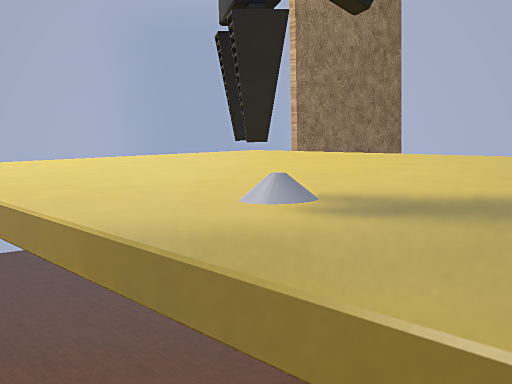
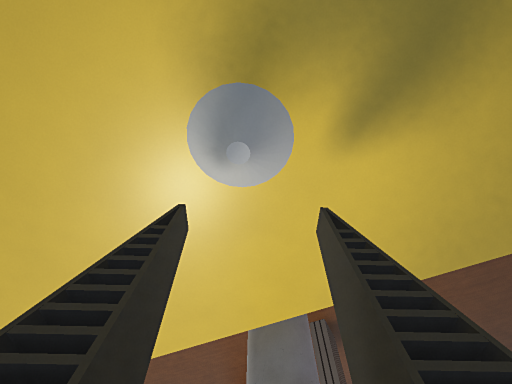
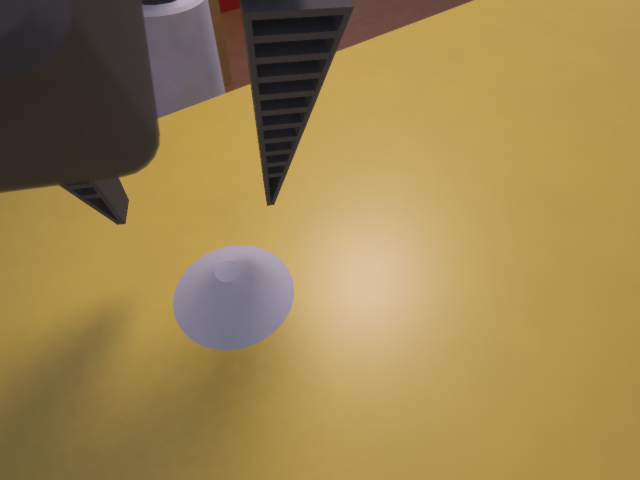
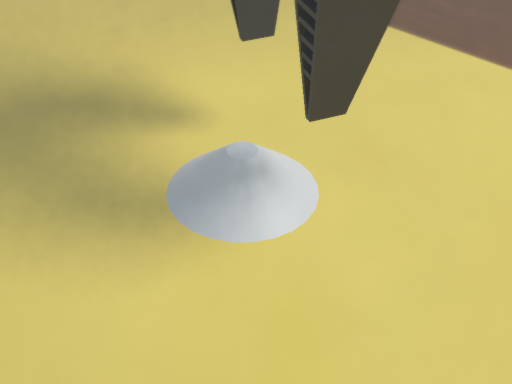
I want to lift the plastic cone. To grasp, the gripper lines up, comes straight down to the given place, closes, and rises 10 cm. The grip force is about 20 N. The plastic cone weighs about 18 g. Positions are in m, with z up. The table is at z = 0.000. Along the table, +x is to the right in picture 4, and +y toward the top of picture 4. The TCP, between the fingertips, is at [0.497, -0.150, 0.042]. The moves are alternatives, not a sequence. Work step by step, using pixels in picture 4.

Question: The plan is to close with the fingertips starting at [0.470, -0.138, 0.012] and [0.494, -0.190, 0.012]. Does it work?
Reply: Open fingertips: [218, 124] and [281, 208]
Their height above the table: 0.012 m
Way in: clear.
The fingers overlap it by 0.007 m from their tips.
They meet a corner or a slope.
That's too steep for friction to hold.
Answer: No

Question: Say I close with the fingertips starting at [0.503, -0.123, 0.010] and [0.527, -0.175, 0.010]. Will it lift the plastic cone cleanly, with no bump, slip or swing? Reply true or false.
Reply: Open fingertips: [299, 108] and [371, 186]
Their height above the table: 0.010 m
Way in: clear.
Between the pads: nothing. They close 0.015 m to the side of it.
Answer: false

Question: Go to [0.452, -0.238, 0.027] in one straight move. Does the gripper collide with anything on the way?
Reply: Path of the gripper's tip: [288, 73] to [136, 276]
Height above the table: 0.042 m to 0.027 m
Nothing is in the way.
Answer: No.

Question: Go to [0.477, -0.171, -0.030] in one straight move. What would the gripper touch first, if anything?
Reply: Path of the gripper's tip: [288, 73] to [233, 259]
Height above the table: 0.042 m to -0.030 m
After 0.044 m, a finger hits the plastic cone at [273, 233].
Answer: The plastic cone
